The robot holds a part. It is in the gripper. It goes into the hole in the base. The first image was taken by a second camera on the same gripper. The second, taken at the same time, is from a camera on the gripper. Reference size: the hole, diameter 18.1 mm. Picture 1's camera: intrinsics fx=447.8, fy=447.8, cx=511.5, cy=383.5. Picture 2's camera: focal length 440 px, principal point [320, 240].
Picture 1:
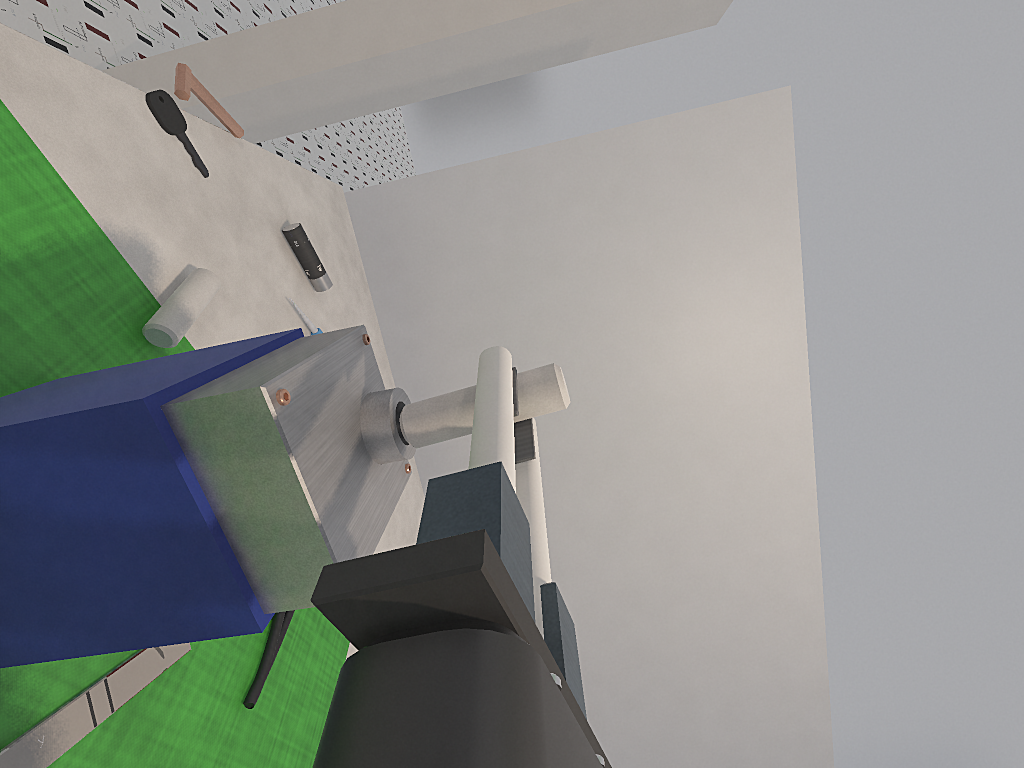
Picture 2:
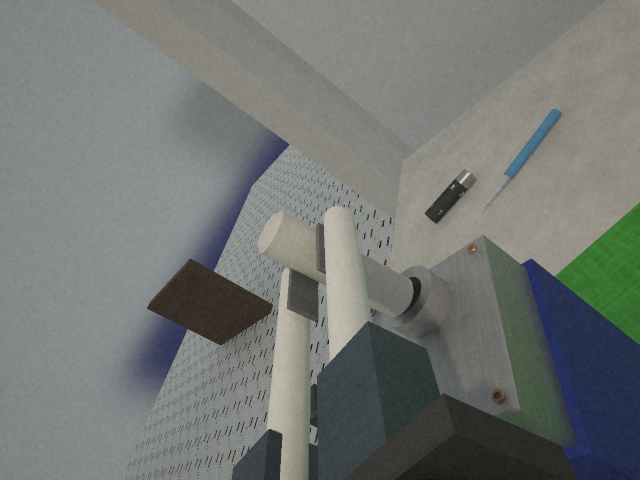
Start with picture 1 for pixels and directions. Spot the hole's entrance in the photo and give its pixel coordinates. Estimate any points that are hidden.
[404, 423]
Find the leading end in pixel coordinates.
[407, 427]
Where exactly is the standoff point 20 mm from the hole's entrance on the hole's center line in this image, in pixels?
[451, 414]
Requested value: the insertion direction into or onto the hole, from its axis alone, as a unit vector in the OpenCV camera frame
[-0.98, 0.18, 0.10]
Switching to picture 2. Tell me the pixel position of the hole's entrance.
[405, 295]
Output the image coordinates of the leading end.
[402, 299]
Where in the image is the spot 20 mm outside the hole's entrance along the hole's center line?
[370, 272]
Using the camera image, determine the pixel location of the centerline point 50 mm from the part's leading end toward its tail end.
[299, 246]
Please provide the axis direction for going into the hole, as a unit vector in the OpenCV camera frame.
[0.79, 0.51, 0.34]
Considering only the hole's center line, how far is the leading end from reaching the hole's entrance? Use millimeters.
2.4 mm
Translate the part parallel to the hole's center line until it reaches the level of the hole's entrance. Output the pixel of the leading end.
[406, 302]
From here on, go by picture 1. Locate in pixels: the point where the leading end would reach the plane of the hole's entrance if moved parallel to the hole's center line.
[402, 428]
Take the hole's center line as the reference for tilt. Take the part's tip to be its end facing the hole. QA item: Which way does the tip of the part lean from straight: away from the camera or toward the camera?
The tip leans 3.2° away from the camera.
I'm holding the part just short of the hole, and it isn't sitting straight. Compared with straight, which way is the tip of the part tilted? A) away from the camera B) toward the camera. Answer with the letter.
A
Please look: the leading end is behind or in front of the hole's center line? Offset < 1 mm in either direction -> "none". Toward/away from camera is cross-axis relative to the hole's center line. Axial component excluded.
in front
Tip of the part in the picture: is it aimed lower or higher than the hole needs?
lower
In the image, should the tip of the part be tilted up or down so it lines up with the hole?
up
